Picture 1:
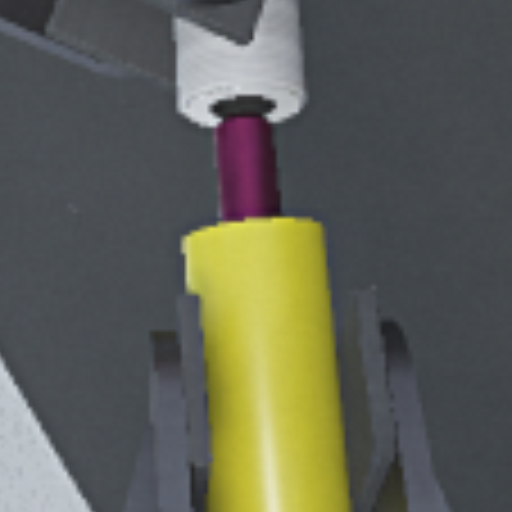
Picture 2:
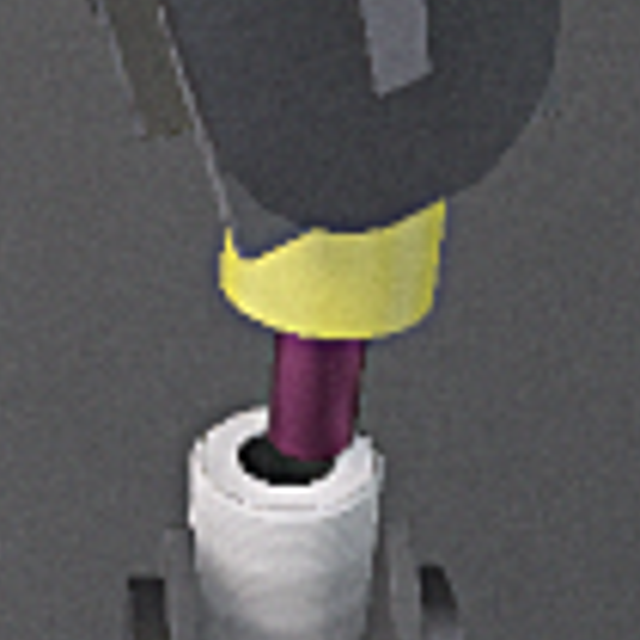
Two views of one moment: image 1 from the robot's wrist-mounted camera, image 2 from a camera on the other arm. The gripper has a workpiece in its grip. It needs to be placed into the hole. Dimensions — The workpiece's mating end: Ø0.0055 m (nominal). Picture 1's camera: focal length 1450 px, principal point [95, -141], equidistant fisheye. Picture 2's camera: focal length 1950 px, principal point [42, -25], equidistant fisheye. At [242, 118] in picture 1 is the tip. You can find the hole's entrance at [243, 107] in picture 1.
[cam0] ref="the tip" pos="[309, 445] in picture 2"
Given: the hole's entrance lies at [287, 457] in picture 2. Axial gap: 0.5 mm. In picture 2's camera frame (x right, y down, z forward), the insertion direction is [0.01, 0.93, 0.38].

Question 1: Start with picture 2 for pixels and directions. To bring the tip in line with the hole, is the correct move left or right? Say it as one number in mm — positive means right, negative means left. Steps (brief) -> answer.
Tip at [309, 445], hole at [287, 457]
Gap along the axis ≈ 0.5 mm
Pushed straight in, it lands at [308, 452]
Its miss has a component of 20.9 px right
Scale that way ≈ 16.35 px/mm
Offset = 20.9 / 16.35 = 1.3 mm
Answer: -1.3

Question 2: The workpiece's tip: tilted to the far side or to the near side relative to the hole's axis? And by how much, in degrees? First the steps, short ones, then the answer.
If it were straight, the workpiece would be seen about 54° from end-on
It's seen about 58° from end-on
Its tail end leans 58 - 54 = 4° to the far side, so its tip points to the near side
Answer: Near side, 4 degrees

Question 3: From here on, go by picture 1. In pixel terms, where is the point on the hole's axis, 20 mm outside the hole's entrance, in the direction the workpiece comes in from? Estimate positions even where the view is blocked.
[256, 322]

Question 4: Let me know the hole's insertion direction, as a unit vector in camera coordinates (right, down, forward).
[-0.02, -0.86, 0.51]

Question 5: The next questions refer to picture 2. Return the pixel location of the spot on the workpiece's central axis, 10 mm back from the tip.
[325, 301]

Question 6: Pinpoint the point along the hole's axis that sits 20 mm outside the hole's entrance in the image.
[305, 164]

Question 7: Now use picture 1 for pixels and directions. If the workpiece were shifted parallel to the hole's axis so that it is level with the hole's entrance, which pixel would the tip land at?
[241, 112]

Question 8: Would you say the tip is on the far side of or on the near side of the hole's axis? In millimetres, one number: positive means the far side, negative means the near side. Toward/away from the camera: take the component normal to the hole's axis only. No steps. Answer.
1.4

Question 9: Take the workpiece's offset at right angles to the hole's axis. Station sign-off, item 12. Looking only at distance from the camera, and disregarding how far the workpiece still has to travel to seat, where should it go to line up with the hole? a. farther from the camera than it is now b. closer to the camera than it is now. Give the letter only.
b
